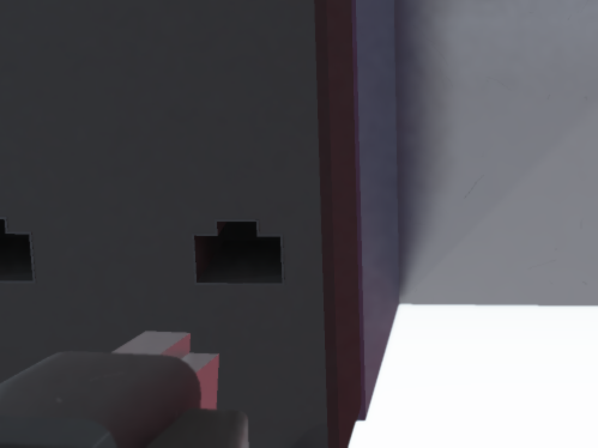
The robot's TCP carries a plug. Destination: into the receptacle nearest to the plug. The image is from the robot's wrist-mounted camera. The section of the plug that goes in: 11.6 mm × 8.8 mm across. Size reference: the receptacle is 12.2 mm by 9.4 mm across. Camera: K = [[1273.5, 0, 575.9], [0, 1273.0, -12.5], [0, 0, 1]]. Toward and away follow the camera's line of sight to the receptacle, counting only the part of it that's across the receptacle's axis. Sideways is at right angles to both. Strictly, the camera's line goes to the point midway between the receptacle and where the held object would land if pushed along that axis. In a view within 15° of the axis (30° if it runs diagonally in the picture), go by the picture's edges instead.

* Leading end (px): [166, 381]
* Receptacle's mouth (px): [238, 259]
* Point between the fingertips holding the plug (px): [101, 425]
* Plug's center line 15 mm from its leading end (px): [116, 419]
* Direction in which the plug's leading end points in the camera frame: [0.01, 0.05, 1.00]
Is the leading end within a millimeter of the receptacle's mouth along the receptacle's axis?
No
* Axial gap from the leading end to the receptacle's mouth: 39.7 mm
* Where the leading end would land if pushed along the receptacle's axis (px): [252, 237]
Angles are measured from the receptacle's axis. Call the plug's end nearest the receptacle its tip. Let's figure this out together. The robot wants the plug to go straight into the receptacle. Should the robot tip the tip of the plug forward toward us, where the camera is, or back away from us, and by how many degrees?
Forward toward us, 12.6 degrees.
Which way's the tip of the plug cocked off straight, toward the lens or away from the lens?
Away
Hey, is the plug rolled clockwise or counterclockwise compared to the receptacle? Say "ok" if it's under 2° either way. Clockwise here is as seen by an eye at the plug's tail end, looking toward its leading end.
ok
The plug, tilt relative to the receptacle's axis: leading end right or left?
Right
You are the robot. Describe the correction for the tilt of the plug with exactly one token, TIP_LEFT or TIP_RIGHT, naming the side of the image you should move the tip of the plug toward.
TIP_LEFT
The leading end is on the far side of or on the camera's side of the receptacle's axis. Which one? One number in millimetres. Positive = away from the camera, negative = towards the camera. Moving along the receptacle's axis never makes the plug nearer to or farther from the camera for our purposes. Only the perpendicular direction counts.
-4.0
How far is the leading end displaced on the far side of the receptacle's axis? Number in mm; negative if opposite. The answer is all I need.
-4.0
